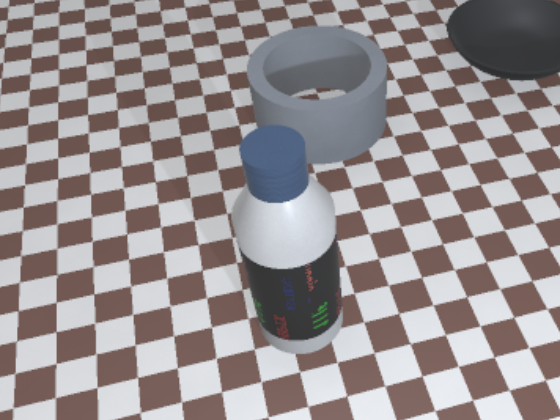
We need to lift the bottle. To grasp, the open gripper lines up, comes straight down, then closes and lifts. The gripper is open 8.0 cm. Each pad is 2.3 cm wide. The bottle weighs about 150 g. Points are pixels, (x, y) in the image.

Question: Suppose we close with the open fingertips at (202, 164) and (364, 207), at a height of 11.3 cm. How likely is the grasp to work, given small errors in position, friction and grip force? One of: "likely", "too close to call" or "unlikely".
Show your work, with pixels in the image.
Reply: Way in: clear.
The fingers overlap it by 2.2 cm from their tips.
Width at the pads: 2.7 cm
Once gripped, the pads press on it head-on.
Weight: about 150 g
Center of mass: (291, 258), 0.1 cm horizontally from the middle of where it's gripped
The pads can hold that.
Answer: likely
